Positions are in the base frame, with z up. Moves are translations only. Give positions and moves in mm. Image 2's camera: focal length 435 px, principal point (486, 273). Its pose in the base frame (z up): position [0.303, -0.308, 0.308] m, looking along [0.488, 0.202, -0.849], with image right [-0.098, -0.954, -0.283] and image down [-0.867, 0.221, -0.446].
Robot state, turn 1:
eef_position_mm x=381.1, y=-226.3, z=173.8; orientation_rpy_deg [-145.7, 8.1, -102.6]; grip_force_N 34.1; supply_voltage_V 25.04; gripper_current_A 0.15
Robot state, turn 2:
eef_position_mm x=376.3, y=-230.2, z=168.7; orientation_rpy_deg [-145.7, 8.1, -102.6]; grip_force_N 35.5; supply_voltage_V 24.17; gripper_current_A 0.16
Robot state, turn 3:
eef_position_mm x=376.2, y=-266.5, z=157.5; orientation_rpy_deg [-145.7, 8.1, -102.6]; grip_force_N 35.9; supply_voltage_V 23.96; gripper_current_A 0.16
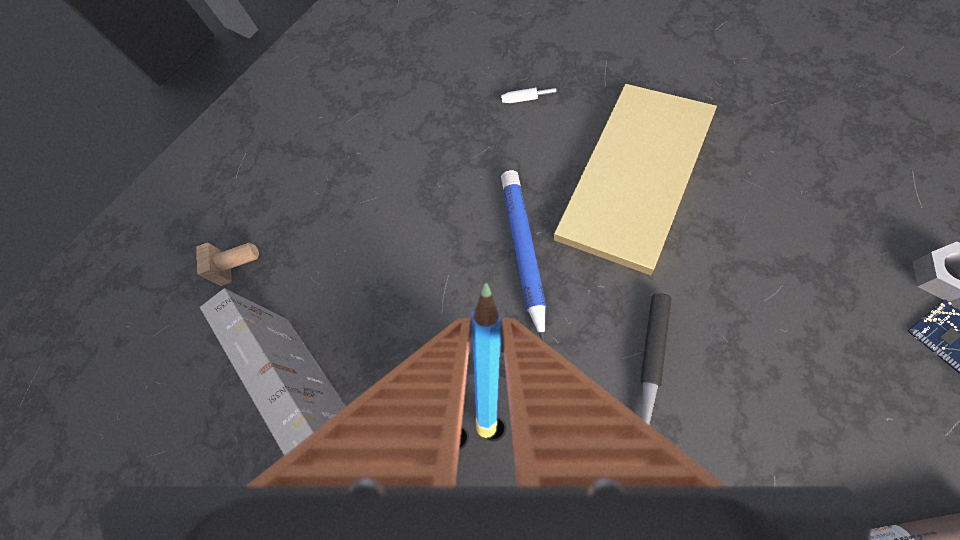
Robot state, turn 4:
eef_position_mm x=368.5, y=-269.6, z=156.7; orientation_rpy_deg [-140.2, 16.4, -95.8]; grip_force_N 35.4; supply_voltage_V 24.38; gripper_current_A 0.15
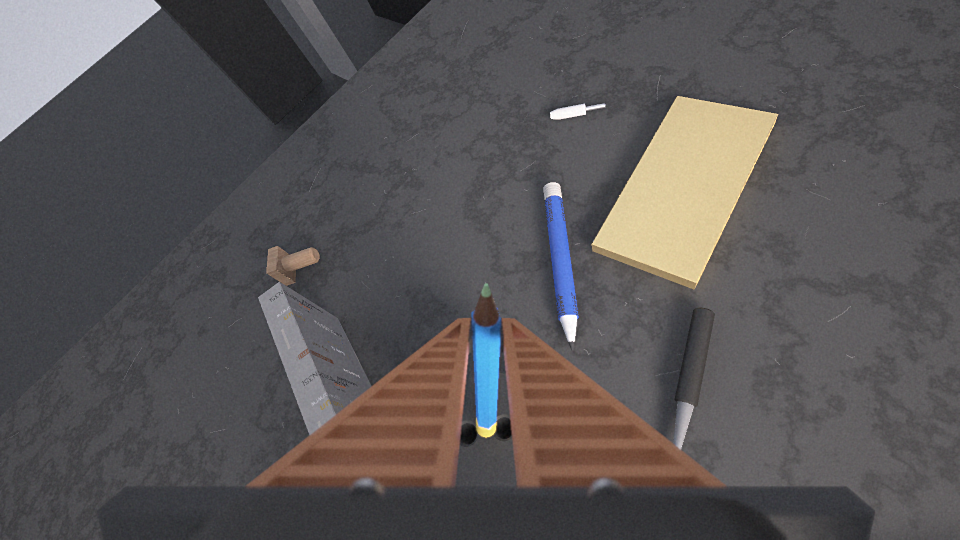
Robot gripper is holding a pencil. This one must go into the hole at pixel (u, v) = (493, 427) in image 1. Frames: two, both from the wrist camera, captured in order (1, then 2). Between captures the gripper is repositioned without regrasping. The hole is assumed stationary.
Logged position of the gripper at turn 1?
x=381.1, y=-226.3, z=173.8

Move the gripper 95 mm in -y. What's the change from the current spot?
x=0.0, y=-95.0, z=0.0
